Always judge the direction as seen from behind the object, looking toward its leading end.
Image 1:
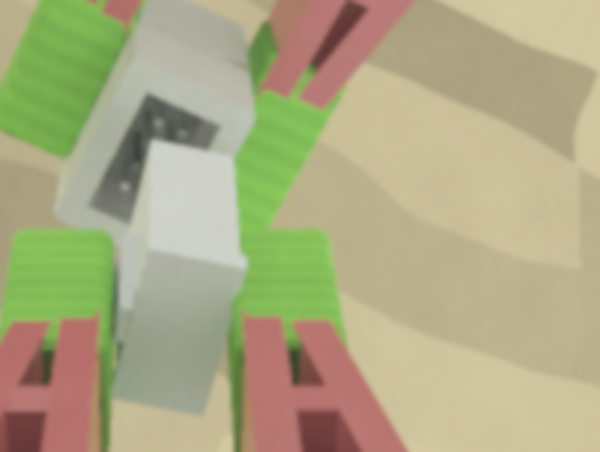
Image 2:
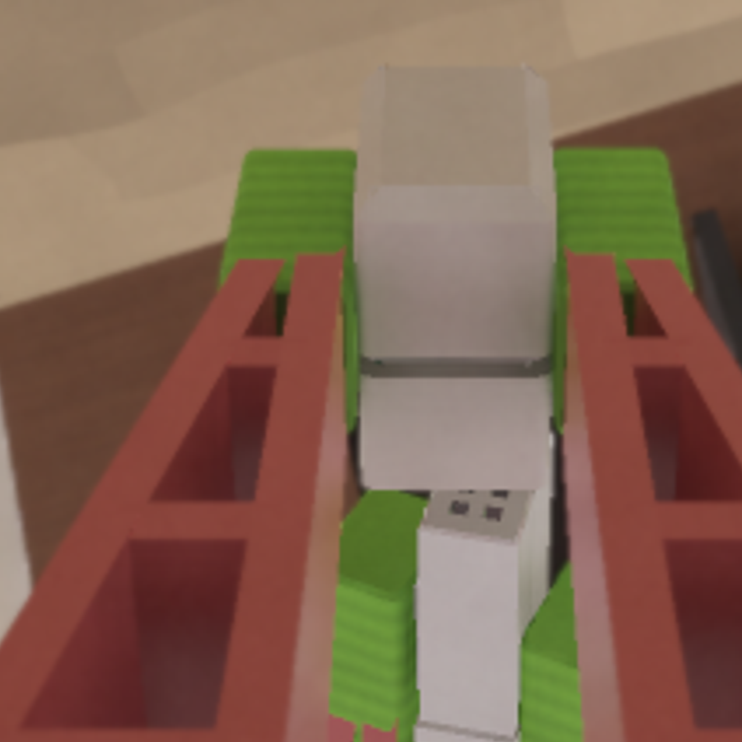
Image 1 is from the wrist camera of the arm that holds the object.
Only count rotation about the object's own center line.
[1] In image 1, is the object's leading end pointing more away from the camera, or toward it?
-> Away
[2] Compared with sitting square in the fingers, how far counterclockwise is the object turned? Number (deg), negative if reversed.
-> -13
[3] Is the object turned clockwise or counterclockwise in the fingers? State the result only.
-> Clockwise
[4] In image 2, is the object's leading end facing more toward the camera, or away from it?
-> Toward
